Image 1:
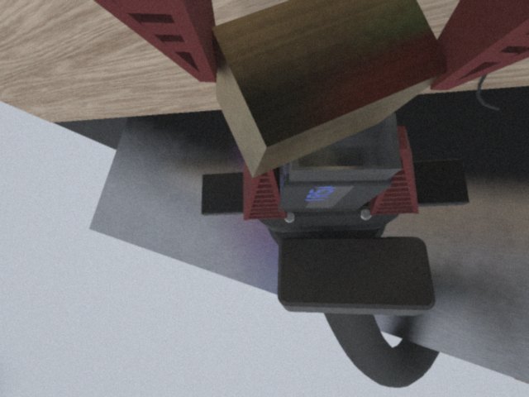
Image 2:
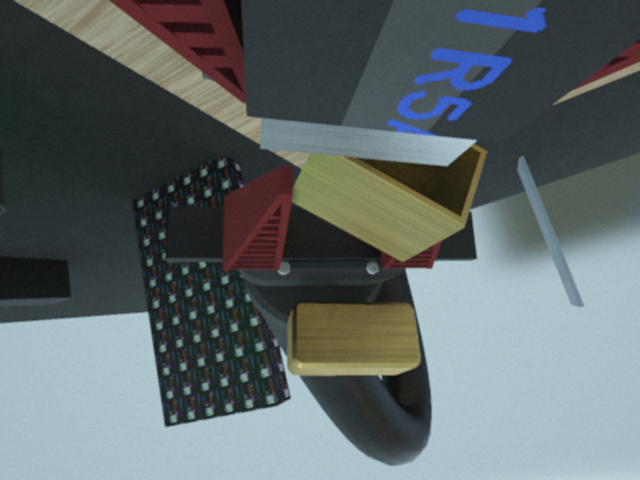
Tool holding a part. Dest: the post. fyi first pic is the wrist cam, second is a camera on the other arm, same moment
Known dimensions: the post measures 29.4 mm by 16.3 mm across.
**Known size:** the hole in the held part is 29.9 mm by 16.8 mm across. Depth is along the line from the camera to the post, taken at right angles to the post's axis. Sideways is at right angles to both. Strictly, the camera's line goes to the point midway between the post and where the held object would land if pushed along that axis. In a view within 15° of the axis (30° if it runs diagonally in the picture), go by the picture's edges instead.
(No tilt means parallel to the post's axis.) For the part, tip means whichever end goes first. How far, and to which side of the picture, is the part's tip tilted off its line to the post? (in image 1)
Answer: 9° to the left
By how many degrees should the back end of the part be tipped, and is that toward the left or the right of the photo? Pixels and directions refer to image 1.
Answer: 9°, toward the left.
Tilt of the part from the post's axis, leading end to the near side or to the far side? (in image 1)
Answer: far side
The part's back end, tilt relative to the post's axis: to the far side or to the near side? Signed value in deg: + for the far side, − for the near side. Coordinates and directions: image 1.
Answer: -3
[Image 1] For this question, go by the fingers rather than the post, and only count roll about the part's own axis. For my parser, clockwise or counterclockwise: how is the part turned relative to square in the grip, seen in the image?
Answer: counterclockwise
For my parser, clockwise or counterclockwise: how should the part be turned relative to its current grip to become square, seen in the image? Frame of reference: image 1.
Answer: clockwise
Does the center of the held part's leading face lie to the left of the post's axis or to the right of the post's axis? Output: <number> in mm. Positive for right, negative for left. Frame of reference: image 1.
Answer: -13.4
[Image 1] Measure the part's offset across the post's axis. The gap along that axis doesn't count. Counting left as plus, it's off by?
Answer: 13.4 mm
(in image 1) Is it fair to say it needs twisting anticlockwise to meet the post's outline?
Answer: No
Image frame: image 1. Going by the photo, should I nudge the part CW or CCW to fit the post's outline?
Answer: Nudge it 24° CW.
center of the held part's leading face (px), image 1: [299, 112]
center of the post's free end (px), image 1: [344, 141]
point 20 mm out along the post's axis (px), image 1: [367, 105]
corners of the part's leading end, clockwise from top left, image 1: [216, 99], [341, 50], [377, 124], [252, 178]
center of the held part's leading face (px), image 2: [408, 147]
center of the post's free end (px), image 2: [357, 109]
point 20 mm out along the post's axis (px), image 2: [333, 161]
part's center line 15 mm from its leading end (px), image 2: [377, 180]
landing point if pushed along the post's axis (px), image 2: [439, 109]
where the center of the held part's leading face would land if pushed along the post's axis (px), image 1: [293, 136]
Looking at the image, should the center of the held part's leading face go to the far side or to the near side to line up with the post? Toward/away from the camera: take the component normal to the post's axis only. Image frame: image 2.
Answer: near side
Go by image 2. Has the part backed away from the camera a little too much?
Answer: Yes
